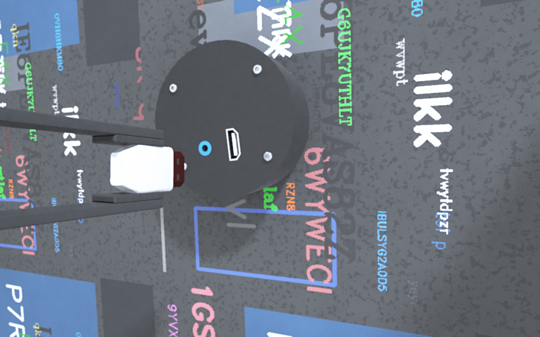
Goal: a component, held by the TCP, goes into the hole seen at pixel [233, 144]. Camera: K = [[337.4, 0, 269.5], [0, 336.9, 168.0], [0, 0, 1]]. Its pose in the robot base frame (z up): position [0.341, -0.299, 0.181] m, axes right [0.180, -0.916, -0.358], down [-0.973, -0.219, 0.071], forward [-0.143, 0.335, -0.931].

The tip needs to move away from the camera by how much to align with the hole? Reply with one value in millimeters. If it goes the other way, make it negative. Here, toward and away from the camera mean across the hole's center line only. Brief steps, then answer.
Tip at (180, 169), hole at (233, 144)
Gap along the axis ≈ 39.8 mm
Pushed straight in, it lands at (227, 163)
Its miss has a component of 7.4 px further from the camera
Scale that way ≈ 1.76 px/mm
Offset = 7.4 / 1.76 = 4.2 mm
Final answer: -4.2
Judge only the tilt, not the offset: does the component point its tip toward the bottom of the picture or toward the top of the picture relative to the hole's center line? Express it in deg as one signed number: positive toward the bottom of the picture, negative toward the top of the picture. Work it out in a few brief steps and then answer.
Tip at (180, 169)
30 mm back along its center line: (120, 168)
If it were straight, that would be at (122, 176)
The difference has a component of 7.3 px toward the top of the picture
At about 3.15 px/mm, that's 7.3 / 3.15 = 2.3 mm
Its back end leans asin(2.3 / 30) = 4° that way, so its tip points toward the bottom of the picture
Final answer: +4
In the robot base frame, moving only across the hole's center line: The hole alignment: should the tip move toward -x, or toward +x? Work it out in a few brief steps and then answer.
Move toward the bottom of the picture ≈ -9.5 mm, along [-0.97, -0.26, 0.00]
Move further from the camera ≈ -4.2 mm, along [-0.26, 0.97, 0.00]
x: -9.5 × -0.97 + -4.2 × -0.26 = 10.3 mm
Final answer: +x
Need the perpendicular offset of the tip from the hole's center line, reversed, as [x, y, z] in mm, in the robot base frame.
[10.3, -1.6, 0.0]
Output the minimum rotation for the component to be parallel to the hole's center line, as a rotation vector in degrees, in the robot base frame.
[2, -4, 0]
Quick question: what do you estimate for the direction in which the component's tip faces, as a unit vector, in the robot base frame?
[-0.07, -0.04, -1.00]
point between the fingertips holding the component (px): (153, 169)
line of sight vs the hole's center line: 27 degrees
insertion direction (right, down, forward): [0.36, -0.07, 0.93]
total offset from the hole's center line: 10.4 mm
